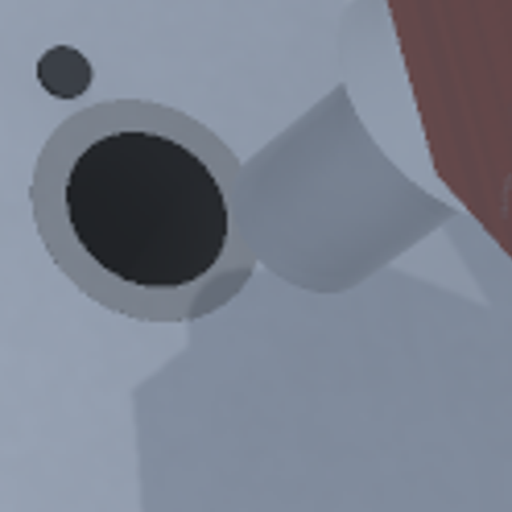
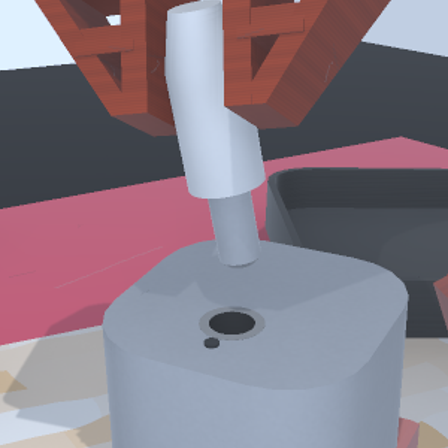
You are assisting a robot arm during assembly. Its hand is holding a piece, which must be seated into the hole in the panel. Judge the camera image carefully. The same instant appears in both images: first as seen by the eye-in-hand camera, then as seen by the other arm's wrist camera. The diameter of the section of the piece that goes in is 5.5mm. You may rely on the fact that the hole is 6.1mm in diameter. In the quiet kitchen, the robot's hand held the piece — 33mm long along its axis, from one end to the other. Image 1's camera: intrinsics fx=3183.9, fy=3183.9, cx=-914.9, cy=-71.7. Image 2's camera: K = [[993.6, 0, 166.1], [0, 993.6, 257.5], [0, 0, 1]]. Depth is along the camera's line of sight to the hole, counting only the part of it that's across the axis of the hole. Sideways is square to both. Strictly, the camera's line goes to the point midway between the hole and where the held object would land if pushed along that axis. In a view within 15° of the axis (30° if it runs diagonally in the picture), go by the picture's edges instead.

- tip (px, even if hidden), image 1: [293, 228]
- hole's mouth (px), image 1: [146, 209]
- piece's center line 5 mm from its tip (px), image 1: [374, 166]
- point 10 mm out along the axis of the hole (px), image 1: [260, 111]
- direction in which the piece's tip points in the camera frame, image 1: [-0.22, 0.49, 0.84]
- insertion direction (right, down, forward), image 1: [-0.09, 0.41, 0.91]
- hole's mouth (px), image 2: [232, 323]
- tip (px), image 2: [241, 261]
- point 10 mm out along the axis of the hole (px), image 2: [231, 254]
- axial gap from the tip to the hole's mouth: 7.2 mm
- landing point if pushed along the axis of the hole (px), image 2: [241, 310]
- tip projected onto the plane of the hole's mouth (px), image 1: [208, 293]
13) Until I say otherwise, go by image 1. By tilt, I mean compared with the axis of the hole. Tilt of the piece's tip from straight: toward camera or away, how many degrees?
Toward, 9°
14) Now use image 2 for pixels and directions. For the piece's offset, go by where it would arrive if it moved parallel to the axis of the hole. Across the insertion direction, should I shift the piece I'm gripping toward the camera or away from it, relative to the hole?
I should shift it toward the camera.
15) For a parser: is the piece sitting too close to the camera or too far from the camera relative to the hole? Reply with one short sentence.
It is too far from the camera.
